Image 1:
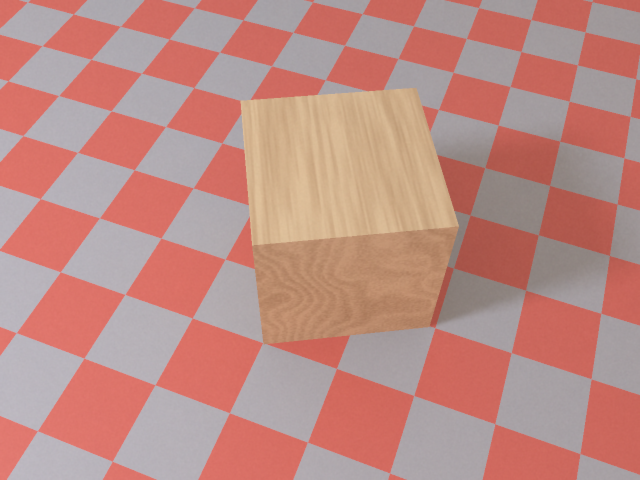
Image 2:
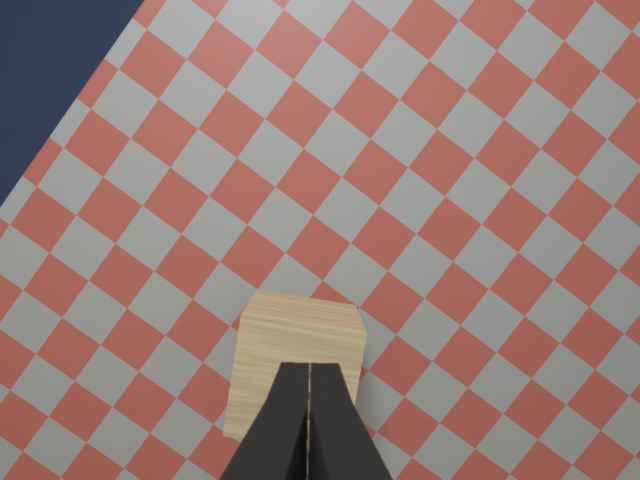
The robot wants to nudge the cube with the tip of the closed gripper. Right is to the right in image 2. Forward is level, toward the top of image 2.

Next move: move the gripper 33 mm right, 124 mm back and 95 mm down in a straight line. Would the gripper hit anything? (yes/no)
no
